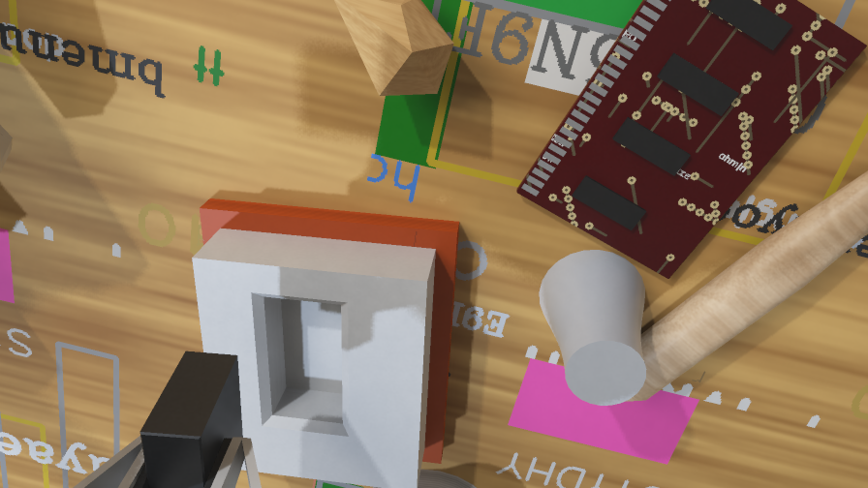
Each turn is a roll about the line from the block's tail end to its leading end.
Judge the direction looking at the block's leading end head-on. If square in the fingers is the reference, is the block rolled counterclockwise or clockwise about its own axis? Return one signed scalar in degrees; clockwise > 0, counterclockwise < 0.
-3
